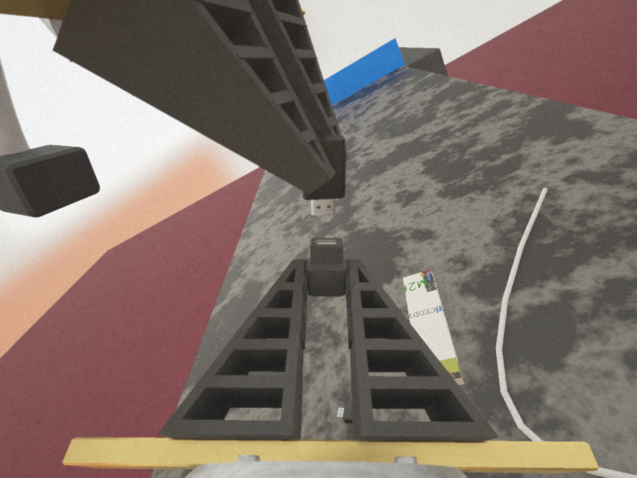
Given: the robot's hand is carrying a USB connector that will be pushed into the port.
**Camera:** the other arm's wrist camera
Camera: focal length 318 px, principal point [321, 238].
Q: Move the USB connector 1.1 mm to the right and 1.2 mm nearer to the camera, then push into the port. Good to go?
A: No. Swing the USB connector's rear end 3 degrees nearer to the camera, pivoting on its leading end. Turn it 6 degrees clockwise, as seen from its rear end. Then make that move, and slide it straight in.
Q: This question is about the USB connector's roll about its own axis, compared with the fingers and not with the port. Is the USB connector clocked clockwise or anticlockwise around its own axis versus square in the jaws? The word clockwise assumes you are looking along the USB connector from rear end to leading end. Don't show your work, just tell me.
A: anticlockwise
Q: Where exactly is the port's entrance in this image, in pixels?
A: [326, 241]
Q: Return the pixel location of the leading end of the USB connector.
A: [323, 214]
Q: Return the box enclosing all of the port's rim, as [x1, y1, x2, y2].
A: [315, 239, 338, 243]
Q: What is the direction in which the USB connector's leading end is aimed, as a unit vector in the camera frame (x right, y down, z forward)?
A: [0.02, 0.87, 0.49]
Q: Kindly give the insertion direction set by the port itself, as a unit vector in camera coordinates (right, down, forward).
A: [0.01, 0.85, 0.53]
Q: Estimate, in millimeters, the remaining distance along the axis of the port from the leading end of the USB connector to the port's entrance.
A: 10.7 mm
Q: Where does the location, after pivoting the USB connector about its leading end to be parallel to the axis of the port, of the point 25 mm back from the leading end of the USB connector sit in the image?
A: [323, 142]
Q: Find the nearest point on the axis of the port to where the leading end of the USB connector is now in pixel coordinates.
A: [326, 215]
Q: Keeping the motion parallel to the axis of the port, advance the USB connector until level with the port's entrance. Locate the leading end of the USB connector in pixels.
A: [323, 240]
